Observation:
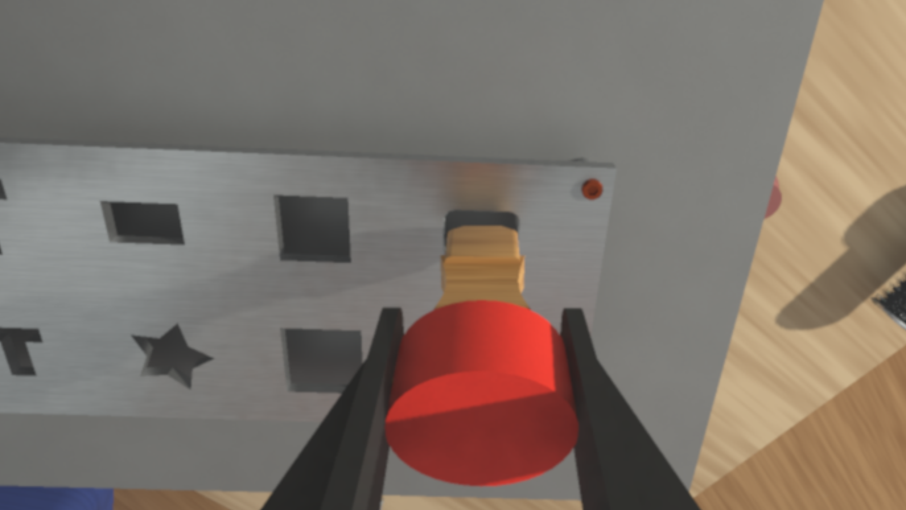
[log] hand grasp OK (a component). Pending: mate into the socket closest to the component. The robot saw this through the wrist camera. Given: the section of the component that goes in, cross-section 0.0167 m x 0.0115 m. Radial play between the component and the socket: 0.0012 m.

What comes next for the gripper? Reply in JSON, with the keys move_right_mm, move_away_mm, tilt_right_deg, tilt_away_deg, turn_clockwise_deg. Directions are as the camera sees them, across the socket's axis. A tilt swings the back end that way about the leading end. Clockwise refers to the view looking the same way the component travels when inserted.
{"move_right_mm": -0.5, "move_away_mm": 2.1, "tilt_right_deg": 1, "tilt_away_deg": -2, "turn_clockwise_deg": 3}

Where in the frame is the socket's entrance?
[480, 236]

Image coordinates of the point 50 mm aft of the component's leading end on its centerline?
[481, 365]

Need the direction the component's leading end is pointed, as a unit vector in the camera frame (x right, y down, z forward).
[0.01, -0.48, 0.87]

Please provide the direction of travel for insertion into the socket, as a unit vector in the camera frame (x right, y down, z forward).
[-0.01, -0.46, 0.89]

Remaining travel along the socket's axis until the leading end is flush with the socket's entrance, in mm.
5.8 mm

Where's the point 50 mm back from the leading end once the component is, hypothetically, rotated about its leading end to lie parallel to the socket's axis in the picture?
[487, 359]

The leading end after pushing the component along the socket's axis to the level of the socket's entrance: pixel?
[482, 228]

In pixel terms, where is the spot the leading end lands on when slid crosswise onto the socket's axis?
[481, 246]
